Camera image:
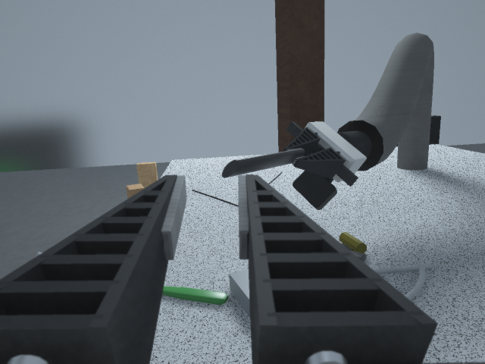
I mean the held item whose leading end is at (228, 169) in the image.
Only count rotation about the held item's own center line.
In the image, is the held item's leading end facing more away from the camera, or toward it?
toward

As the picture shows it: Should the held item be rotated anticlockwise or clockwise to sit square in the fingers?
anticlockwise

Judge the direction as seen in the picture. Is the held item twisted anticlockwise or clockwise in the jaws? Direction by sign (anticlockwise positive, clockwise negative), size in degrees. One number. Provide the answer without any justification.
-15
